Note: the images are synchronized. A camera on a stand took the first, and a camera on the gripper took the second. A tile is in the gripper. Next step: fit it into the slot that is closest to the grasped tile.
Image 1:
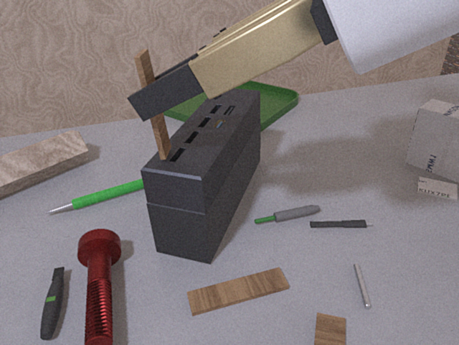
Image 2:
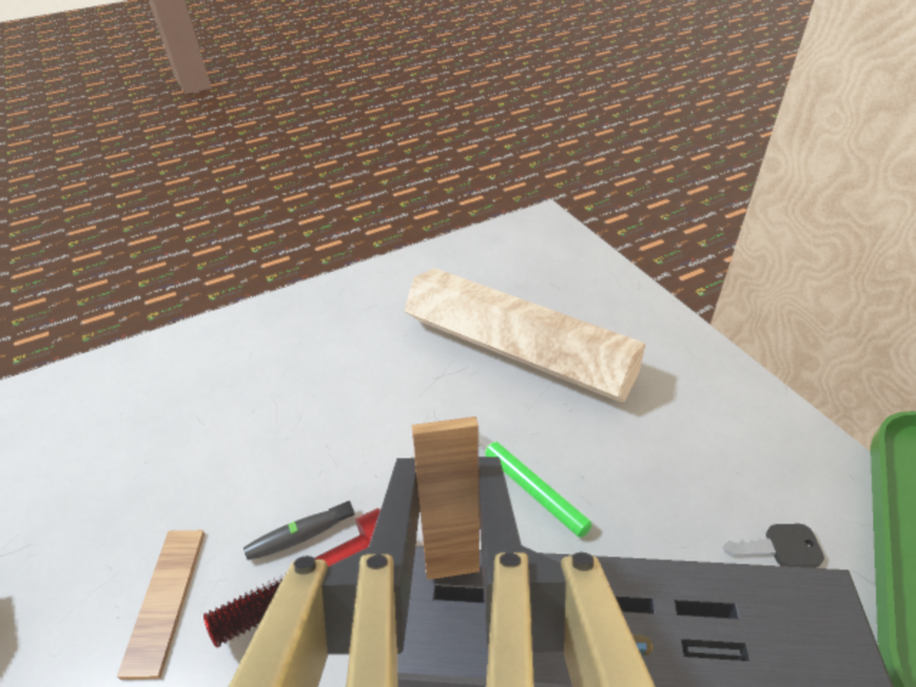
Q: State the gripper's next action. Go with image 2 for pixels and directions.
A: Tilt the tile's top 5° towards the camera, pivoting on its tip. Turn it 14° clockwise, as seen from its top. Shift the tile 2.7 mm right and 7.0 mm towards the camera. Then slide it straight in.

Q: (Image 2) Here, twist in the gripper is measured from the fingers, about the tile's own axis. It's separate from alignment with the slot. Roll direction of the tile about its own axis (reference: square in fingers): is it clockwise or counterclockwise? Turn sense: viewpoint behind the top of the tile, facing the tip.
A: counterclockwise

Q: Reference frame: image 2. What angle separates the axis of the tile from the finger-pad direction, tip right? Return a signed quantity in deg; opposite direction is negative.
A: 1
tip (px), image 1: [166, 153]
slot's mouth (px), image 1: [177, 154]
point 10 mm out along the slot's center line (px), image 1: [175, 141]
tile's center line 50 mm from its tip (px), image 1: [148, 82]
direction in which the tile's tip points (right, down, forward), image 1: [0.13, 0.84, 0.53]
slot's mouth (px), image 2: [462, 593]
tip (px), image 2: [452, 571]
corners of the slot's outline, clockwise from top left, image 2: [435, 584], [491, 588], [491, 602], [433, 599]
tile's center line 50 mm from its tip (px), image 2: [447, 470]
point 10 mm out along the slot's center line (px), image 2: [461, 579]
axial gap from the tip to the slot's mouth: 2.2 mm
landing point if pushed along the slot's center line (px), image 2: [452, 574]
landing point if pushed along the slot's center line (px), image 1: [166, 155]

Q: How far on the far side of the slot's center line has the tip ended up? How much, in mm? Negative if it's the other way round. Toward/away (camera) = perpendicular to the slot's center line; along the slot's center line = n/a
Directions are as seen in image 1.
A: 0.0

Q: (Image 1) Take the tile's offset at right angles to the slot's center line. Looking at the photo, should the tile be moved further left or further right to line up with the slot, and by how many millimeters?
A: Further right, 7.5 mm
